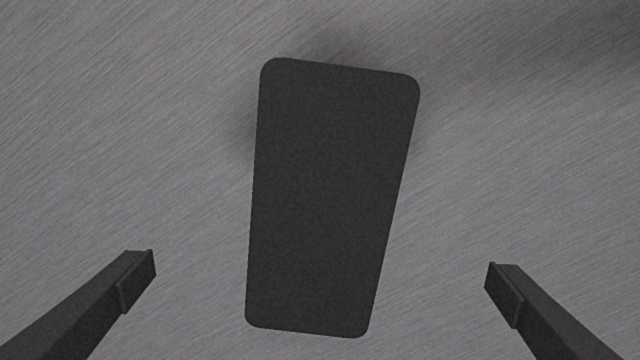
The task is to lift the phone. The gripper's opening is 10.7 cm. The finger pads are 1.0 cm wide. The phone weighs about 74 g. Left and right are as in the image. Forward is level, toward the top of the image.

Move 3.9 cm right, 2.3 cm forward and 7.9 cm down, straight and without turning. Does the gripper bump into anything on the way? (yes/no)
yes
